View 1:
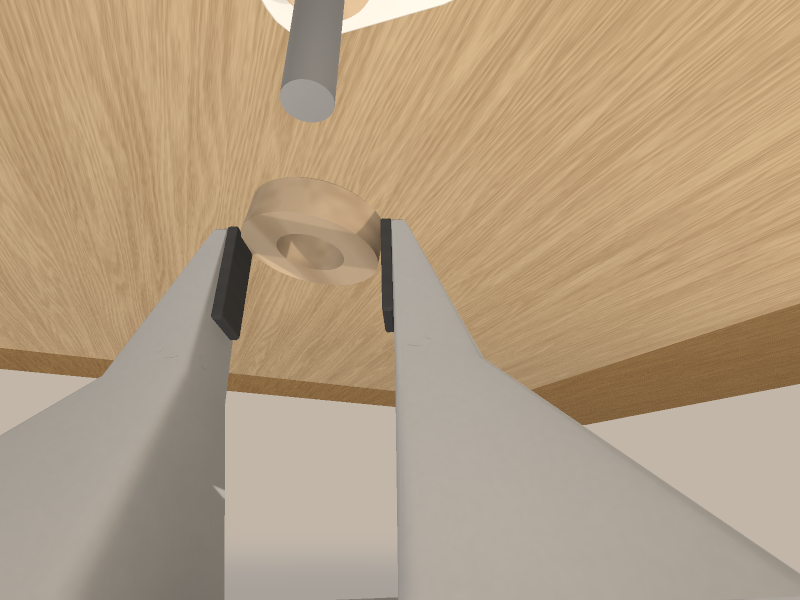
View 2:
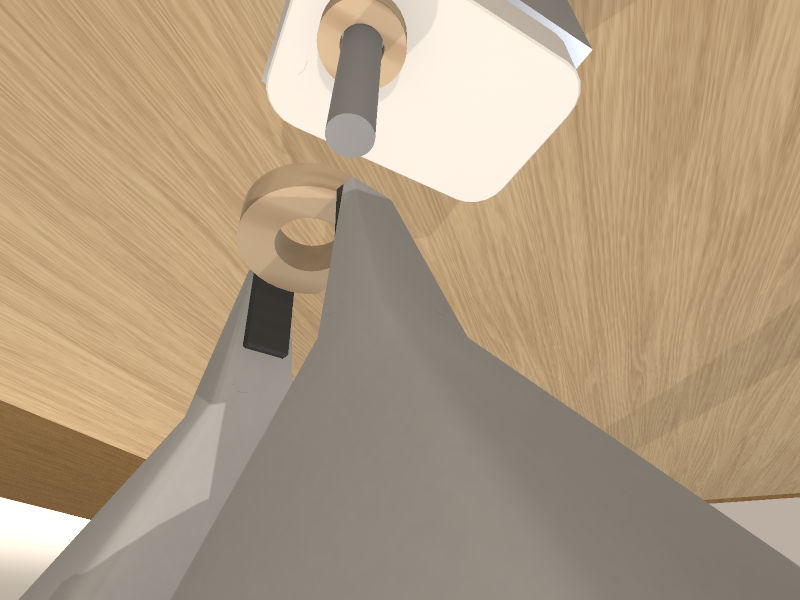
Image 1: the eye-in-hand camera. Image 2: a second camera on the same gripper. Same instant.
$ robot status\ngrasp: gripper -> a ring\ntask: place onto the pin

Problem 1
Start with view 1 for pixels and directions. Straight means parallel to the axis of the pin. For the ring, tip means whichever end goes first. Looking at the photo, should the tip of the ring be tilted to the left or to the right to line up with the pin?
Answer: To the left.
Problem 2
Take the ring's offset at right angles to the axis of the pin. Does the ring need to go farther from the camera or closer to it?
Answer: Closer to the camera, by 2 mm.
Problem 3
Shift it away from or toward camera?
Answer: Toward
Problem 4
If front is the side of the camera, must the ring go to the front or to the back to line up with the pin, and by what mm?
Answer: To the front, 2 mm.
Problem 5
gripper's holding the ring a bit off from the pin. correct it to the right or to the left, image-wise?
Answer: to the left
